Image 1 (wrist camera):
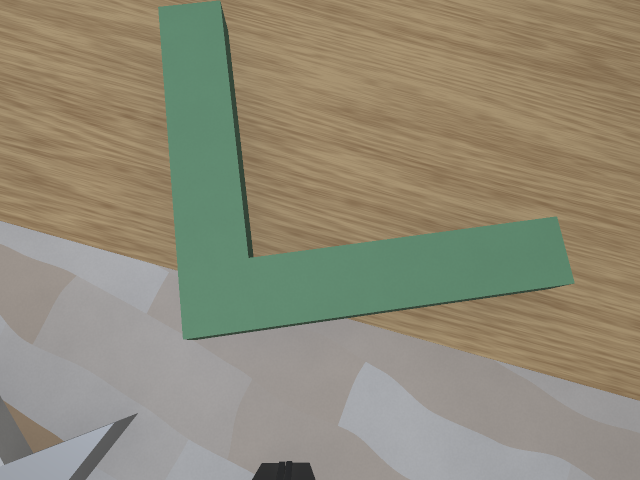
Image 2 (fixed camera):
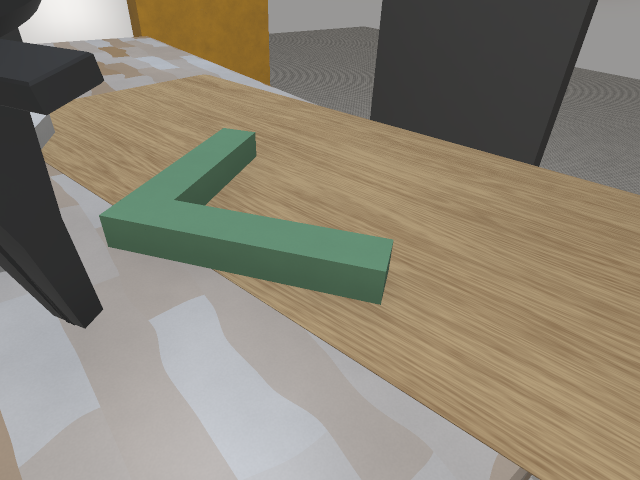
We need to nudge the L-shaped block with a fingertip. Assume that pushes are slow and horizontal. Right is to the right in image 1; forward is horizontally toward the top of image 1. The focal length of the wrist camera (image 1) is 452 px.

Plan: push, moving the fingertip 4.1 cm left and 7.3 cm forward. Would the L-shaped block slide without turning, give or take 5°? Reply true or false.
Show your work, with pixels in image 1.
The push goes from [285, 474] to [181, 267].
In image 1, it goes mostly up.
The center of mass is at [297, 214].
The push's line passes left of the center of mass.
Pushing up, left of the center of mass, turns it clockwise.
Answer: false

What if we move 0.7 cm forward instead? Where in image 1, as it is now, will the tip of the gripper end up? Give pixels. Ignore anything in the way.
[286, 453]
